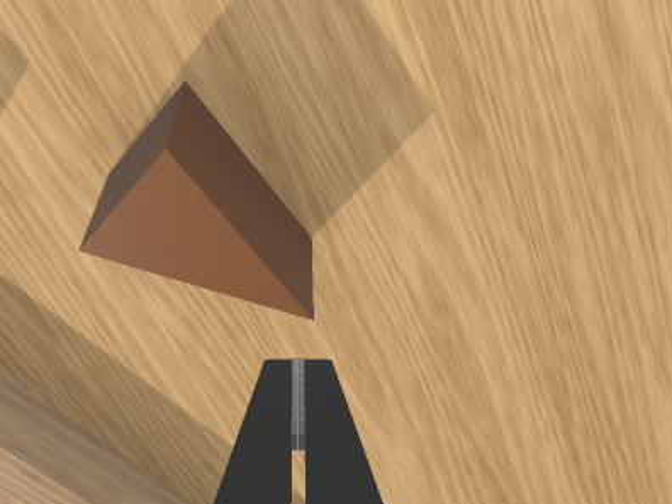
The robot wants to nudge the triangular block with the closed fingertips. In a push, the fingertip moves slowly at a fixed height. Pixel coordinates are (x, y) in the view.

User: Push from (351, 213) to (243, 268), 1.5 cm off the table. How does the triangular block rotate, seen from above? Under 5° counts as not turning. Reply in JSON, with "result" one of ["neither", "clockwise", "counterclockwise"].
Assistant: {"result": "clockwise"}
